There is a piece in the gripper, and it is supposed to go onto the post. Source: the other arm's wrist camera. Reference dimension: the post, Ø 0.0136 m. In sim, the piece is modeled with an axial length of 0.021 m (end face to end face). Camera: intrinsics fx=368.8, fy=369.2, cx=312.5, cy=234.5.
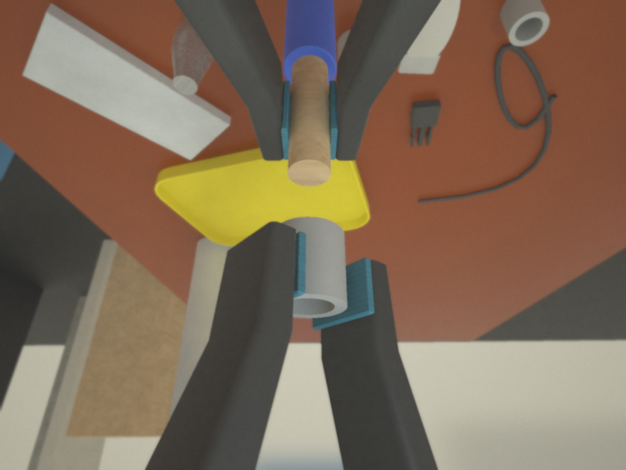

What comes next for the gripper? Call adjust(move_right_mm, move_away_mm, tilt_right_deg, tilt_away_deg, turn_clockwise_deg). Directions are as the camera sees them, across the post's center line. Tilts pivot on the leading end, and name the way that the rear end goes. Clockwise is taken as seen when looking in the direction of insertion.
adjust(0.1, 0.1, 0, 0, 0)
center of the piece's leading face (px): (308, 234)
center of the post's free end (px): (309, 173)
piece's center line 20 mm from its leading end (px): (307, 302)
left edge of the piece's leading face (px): (272, 234)
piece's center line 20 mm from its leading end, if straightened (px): (307, 302)
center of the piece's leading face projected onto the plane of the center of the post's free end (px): (308, 173)
